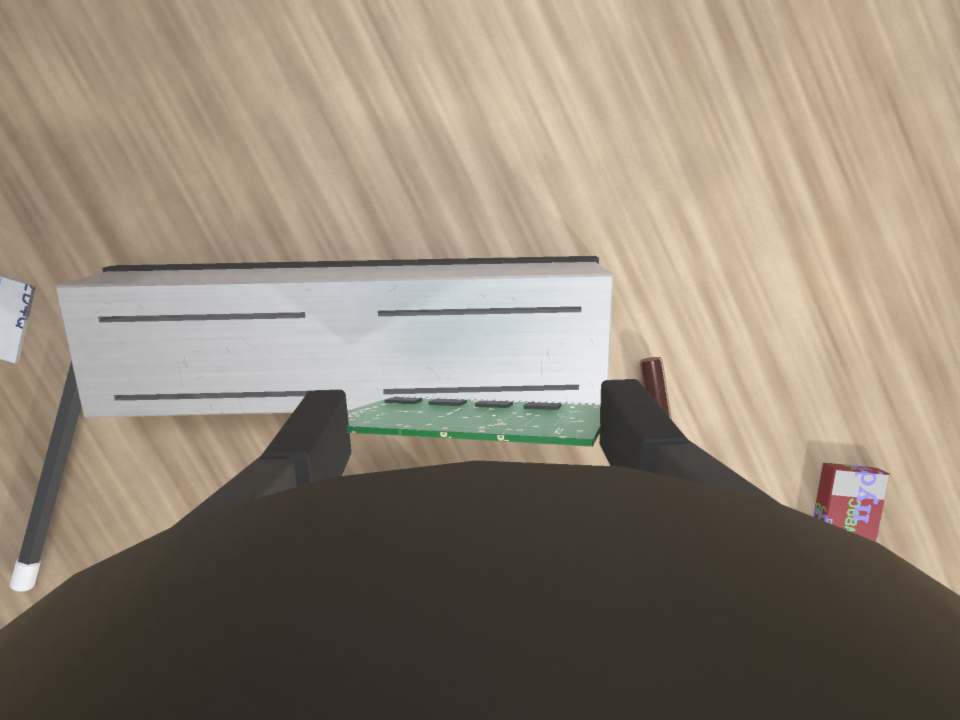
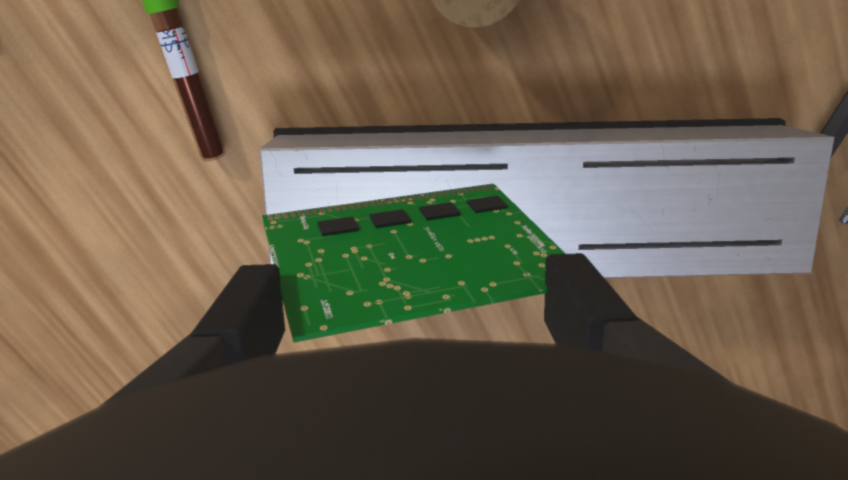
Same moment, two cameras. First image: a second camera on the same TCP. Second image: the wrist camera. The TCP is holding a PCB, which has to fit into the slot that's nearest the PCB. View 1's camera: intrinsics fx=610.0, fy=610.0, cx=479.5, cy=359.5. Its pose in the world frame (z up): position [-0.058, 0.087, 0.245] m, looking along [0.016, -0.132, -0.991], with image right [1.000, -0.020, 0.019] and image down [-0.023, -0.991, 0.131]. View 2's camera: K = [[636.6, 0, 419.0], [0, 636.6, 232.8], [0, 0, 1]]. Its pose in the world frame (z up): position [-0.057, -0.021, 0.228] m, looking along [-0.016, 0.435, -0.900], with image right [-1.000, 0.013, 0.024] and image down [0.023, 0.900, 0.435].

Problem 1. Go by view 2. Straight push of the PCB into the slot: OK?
No. Swing the PCB's rear end 17° left and 12° up in the image, pivoting on its leading end. Shift the PCB 4.8 mm right and 4.5 mm up in the image. Then push it straight in.
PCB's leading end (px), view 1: (498, 402)
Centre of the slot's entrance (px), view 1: (481, 389)
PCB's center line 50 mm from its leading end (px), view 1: (445, 430)
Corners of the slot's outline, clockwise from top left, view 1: (385, 388), (576, 384), (576, 389), (385, 394)
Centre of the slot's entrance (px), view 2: (401, 168)
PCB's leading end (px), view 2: (383, 200)
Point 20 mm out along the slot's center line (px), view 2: (400, 181)
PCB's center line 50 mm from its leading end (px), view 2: (445, 297)
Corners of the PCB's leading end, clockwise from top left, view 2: (266, 214), (489, 183), (489, 188), (267, 219)
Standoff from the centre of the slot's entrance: 24.5 mm
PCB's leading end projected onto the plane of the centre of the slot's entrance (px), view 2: (386, 182)
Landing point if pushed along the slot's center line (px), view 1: (495, 377)

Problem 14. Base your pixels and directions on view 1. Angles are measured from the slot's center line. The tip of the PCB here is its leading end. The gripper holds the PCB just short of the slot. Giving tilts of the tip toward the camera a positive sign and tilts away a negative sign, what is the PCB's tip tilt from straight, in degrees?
-15°

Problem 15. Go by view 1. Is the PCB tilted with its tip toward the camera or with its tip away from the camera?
It's tilted 15° with its tip away from the camera.
